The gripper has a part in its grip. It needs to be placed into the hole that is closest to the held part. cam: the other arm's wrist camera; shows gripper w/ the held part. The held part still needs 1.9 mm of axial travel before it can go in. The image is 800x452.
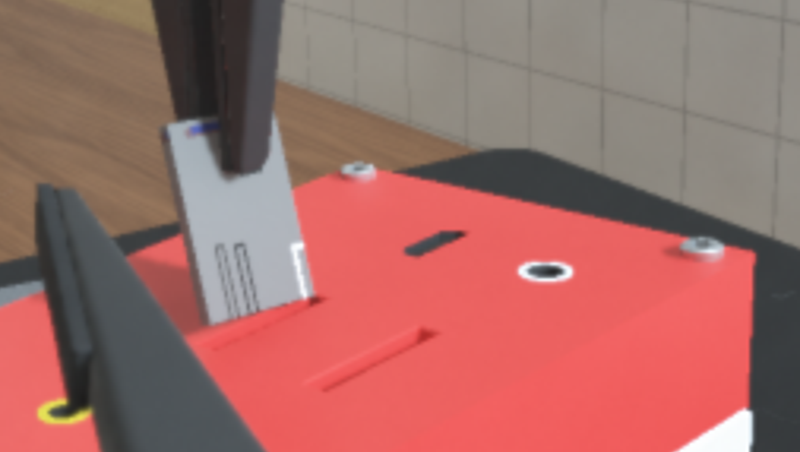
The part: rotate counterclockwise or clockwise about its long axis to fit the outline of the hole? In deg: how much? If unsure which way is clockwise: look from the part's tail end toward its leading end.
Clockwise, 2°

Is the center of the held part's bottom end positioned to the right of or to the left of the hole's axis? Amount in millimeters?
Left, 1 mm

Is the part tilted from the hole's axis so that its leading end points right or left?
Right

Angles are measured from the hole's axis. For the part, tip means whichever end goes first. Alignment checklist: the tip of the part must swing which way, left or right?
left

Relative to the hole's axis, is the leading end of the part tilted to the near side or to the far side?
Near side

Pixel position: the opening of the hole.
(263, 320)

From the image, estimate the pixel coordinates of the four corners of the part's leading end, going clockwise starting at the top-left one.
(201, 326), (305, 296), (315, 295), (211, 325)

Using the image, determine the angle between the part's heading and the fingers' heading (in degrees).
20°

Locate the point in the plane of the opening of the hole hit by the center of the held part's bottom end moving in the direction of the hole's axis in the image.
(260, 322)

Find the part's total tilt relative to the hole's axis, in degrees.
20°
